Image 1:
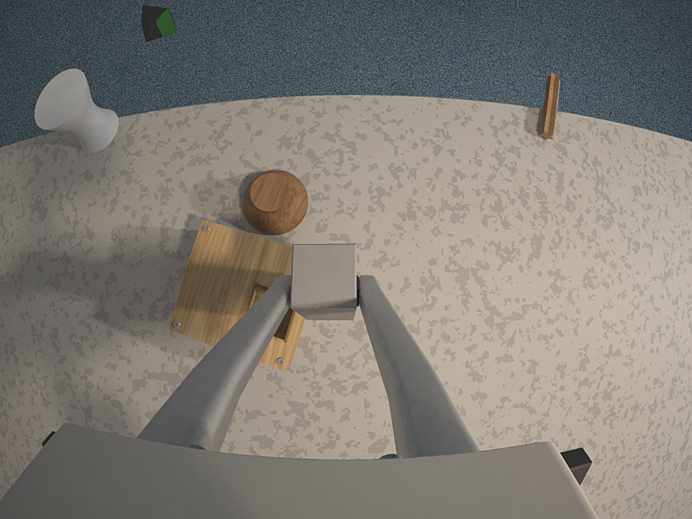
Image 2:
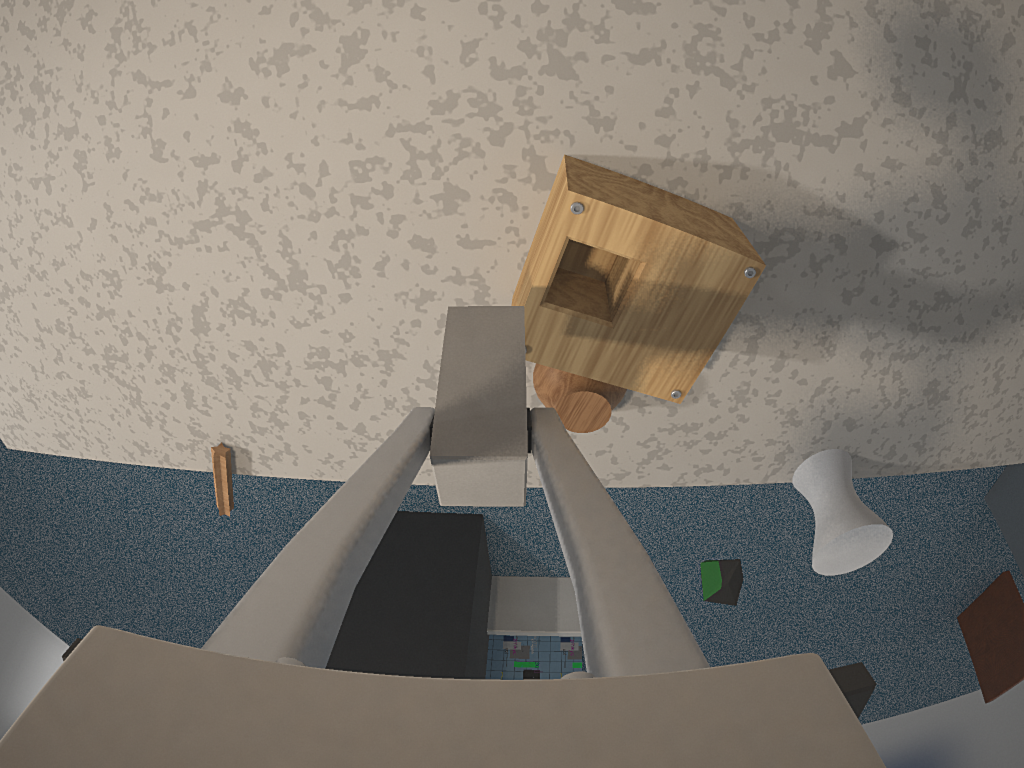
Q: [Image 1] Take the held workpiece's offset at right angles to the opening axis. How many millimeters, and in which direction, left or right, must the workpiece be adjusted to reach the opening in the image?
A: 41 mm, left
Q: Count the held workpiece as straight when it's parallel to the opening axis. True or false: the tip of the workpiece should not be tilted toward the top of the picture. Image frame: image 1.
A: False
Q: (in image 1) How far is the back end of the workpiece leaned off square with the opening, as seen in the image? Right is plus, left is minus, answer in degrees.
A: -3.2°
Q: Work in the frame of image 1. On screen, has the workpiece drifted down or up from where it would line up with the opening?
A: Up
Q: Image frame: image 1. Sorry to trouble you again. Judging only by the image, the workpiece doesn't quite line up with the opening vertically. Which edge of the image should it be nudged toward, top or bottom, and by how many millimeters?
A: Bottom, 10 mm
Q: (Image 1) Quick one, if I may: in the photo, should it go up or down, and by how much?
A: Down, 10 mm
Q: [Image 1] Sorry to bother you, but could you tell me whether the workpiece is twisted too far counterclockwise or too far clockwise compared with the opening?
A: Counterclockwise
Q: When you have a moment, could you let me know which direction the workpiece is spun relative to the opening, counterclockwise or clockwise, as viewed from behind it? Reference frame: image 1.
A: Counterclockwise
